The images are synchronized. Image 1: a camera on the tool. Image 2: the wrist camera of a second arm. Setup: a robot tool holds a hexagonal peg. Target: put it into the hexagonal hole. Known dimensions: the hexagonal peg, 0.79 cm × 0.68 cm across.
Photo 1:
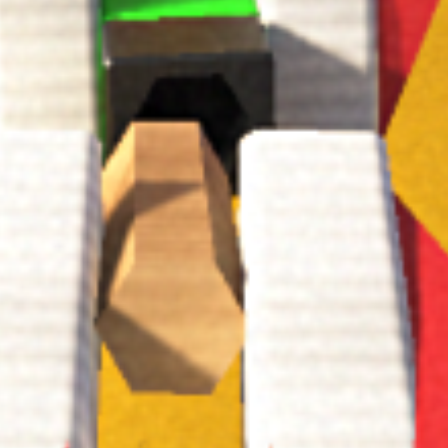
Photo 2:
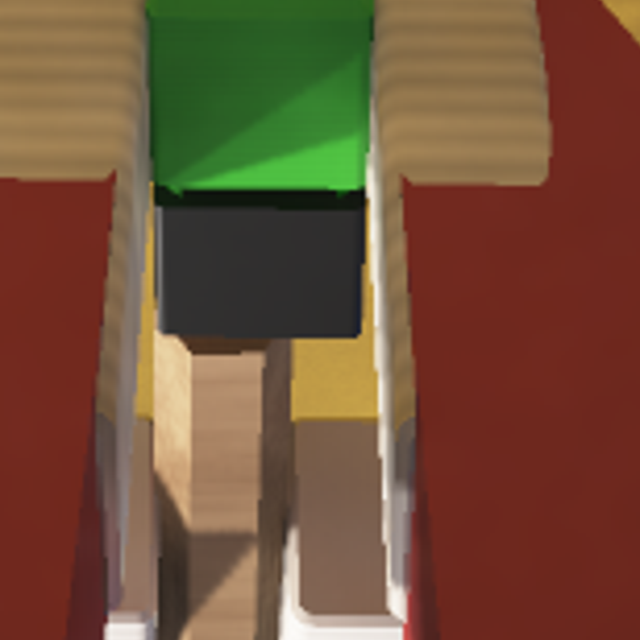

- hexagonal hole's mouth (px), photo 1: [191, 129]
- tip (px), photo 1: [164, 175]
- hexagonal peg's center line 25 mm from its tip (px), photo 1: [171, 301]
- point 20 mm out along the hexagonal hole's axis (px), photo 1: [208, 237]
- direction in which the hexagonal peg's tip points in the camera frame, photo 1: [0.00, -0.16, 0.99]
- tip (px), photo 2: [224, 309]
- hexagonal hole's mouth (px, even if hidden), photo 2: [259, 273]
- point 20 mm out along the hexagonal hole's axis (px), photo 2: [258, 511]
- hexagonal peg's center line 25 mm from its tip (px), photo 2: [218, 613]
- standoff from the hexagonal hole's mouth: 4.5 mm
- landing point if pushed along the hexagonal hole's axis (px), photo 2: [224, 252]
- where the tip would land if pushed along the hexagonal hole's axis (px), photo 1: [161, 152]
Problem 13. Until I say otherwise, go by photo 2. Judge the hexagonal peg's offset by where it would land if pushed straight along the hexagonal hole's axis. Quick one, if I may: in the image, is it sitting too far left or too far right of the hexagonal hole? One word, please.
left
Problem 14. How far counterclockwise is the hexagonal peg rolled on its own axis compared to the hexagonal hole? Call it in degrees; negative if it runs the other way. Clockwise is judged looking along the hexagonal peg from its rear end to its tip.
-4
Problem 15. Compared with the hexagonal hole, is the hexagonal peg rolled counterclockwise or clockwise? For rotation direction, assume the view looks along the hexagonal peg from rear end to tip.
clockwise
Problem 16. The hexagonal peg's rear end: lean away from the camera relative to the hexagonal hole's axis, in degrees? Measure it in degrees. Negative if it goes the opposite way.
-4
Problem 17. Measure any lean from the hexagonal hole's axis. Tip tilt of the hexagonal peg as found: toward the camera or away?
As found, the tip is tilted 4° away from the camera.
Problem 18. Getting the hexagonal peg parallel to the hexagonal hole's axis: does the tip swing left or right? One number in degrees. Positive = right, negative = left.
-1
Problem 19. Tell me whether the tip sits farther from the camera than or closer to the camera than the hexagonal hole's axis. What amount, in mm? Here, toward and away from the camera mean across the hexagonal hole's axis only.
farther, 1.5 mm
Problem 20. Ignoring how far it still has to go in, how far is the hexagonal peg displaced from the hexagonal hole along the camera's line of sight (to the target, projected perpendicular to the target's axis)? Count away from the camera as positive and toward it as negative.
+1.5 mm
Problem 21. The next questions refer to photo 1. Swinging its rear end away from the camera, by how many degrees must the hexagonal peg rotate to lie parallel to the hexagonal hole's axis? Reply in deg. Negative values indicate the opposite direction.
4
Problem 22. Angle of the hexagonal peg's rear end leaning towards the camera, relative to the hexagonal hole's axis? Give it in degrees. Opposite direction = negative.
4
